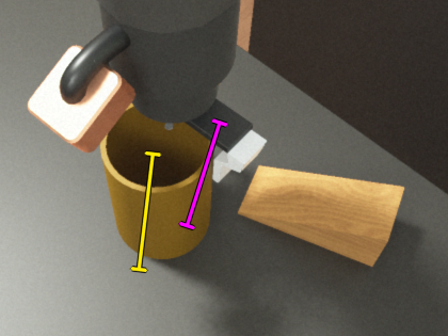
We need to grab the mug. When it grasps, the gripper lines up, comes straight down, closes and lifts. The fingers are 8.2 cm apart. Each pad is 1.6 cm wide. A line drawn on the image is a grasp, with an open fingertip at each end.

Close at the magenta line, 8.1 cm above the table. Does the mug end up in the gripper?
No.
